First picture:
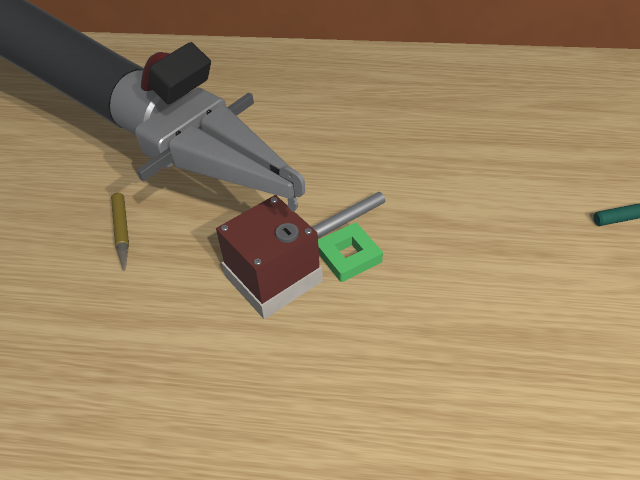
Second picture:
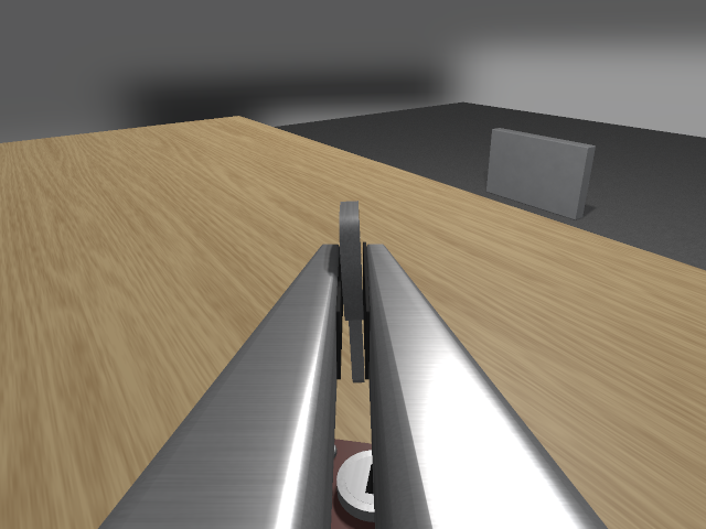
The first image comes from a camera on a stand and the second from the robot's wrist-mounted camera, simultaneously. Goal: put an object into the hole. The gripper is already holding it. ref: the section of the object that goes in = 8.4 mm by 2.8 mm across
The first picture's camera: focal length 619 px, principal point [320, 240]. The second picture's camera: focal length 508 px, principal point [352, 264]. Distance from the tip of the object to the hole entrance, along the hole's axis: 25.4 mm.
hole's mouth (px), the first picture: [287, 231]
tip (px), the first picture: [293, 210]
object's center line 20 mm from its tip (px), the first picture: [292, 191]
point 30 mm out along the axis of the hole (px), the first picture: [284, 205]
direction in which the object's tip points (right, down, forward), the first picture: [-0.01, 0.67, 0.74]
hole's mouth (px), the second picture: [374, 479]
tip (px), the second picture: [358, 379]
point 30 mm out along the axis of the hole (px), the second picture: [374, 379]
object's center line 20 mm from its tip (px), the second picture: [354, 303]
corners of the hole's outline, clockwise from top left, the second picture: [371, 463], [383, 465], [378, 495], [365, 493]
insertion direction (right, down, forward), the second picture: [0.02, 0.90, 0.43]
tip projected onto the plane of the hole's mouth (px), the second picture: [360, 459]
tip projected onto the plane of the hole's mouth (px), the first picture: [295, 232]
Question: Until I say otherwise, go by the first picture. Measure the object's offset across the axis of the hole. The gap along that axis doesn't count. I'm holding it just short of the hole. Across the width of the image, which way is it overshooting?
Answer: To the right.
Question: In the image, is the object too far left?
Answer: No
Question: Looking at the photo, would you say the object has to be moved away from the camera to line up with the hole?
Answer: Yes
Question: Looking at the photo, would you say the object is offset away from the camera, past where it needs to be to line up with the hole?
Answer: No
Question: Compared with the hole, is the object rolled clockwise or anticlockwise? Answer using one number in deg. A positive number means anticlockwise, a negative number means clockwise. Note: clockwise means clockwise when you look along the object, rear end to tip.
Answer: 11
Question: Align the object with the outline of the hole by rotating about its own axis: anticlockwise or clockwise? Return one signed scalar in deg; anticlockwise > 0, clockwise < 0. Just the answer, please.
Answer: -11
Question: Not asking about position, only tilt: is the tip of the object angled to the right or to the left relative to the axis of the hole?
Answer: left
